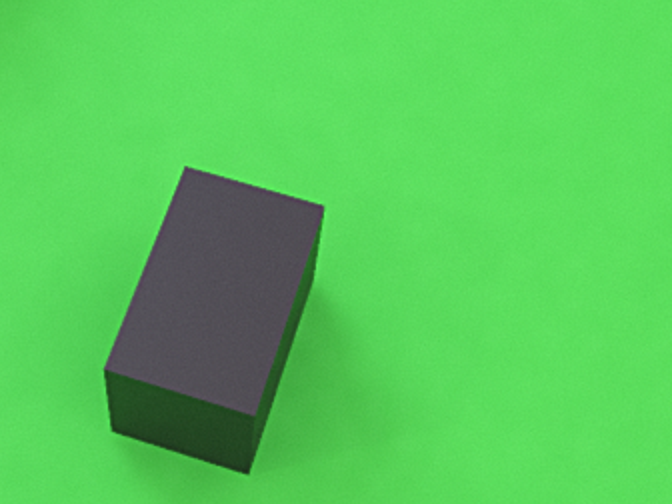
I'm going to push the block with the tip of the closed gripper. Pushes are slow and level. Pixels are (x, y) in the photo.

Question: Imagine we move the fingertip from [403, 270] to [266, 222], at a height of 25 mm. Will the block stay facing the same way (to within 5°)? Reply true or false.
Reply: false

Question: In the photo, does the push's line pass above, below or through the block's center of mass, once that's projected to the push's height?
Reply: Above it

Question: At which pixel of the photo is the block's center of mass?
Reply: [216, 320]

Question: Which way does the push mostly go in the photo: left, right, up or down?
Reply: left
